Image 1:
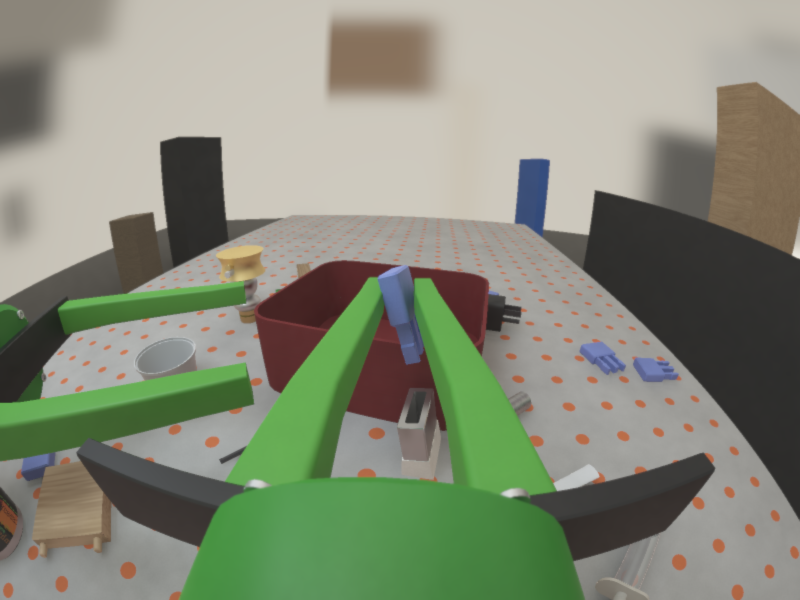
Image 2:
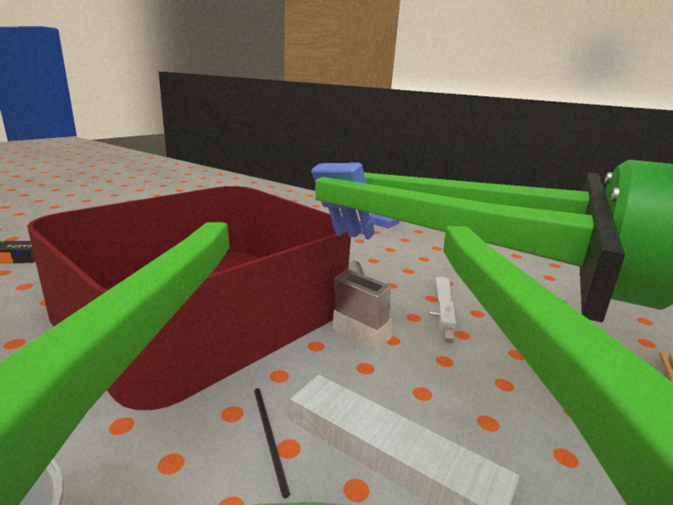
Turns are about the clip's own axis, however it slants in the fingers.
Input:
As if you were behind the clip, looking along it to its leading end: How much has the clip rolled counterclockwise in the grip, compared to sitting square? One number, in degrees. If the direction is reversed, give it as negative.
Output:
-11
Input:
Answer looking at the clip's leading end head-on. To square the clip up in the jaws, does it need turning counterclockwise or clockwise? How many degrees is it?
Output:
clockwise, 11°
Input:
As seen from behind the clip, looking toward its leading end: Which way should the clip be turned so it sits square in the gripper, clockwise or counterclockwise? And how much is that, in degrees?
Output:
counterclockwise, 11°
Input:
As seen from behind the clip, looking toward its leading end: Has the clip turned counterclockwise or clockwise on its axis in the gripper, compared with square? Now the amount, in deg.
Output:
clockwise, 11°
